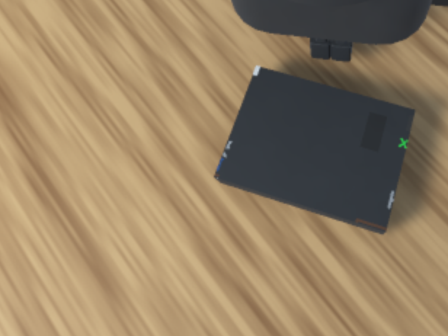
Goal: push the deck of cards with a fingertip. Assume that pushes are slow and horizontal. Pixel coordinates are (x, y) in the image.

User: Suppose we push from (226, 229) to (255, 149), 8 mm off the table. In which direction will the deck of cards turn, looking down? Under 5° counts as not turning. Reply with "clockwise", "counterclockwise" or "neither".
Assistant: clockwise
